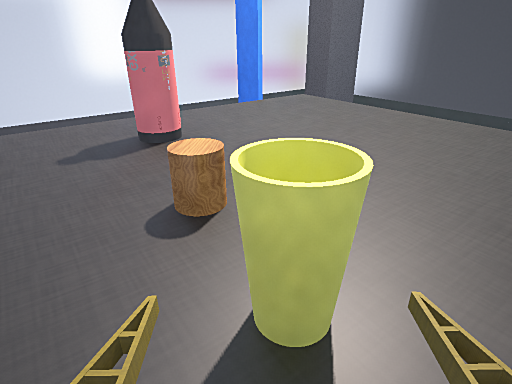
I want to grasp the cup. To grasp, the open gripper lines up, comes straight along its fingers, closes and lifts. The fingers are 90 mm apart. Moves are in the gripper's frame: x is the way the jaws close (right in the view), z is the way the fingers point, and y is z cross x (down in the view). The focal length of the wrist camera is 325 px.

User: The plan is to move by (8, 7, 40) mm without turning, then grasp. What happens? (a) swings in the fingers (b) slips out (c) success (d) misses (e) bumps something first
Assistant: c
